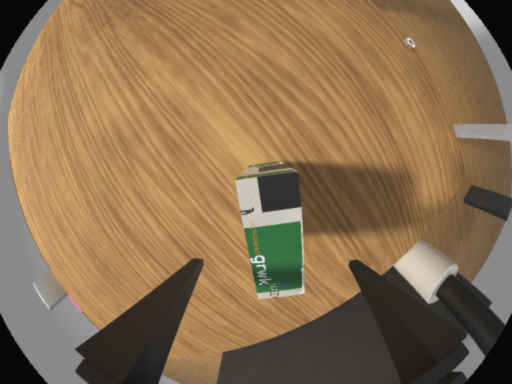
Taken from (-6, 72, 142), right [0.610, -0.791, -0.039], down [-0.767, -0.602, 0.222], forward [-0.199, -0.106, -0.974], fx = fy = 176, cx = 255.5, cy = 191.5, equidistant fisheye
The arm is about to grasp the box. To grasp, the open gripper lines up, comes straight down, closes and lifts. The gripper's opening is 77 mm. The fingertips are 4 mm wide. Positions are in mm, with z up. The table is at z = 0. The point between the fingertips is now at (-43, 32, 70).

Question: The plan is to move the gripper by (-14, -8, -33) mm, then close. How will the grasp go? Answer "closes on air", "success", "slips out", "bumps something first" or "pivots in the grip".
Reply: success

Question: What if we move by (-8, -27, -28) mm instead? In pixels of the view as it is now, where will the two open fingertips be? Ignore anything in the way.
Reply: (241, 267) and (345, 264)

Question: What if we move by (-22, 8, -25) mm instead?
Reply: (189, 252) and (302, 259)

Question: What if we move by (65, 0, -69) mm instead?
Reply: (275, 155) and (360, 161)

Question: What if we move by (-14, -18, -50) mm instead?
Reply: (231, 248) and (325, 249)

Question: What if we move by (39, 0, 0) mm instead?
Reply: (249, 205) and (395, 207)

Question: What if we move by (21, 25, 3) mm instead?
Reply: (179, 204) and (351, 210)

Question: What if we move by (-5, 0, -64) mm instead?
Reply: (223, 222) and (313, 225)

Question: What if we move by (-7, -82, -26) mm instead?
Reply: (299, 299) and (378, 288)
